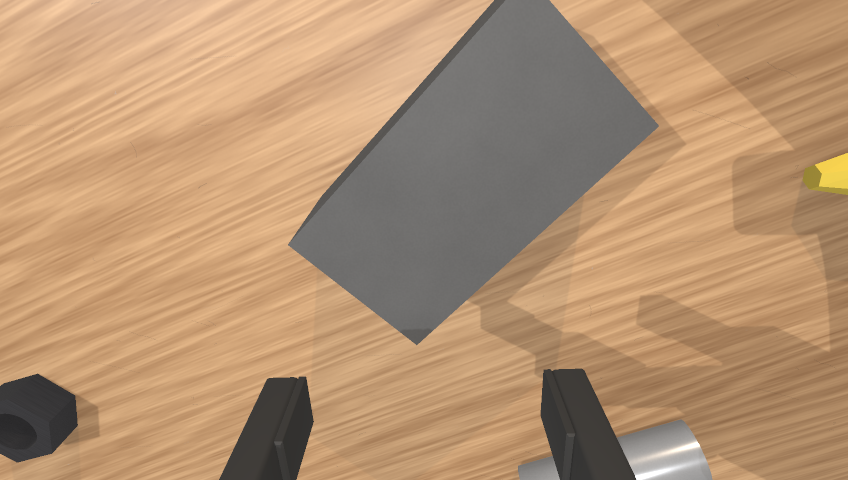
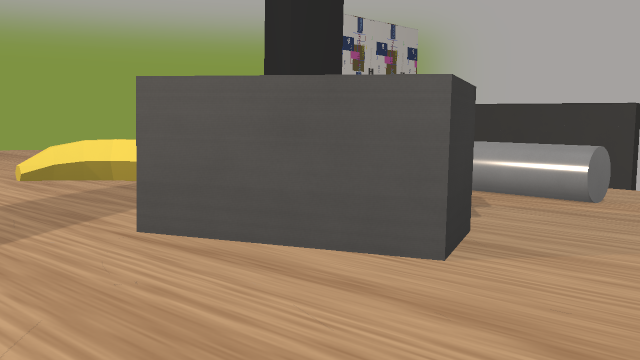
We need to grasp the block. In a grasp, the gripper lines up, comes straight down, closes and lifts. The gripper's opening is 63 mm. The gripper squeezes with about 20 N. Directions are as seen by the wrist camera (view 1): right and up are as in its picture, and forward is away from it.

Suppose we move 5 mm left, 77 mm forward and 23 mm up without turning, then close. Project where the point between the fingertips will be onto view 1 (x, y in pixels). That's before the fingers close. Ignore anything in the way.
(413, 284)

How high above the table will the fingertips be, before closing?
26 mm

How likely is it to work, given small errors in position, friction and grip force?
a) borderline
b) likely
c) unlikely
c

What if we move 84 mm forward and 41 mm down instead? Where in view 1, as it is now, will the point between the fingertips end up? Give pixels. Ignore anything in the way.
(424, 426)

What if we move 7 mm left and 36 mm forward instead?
(405, 361)
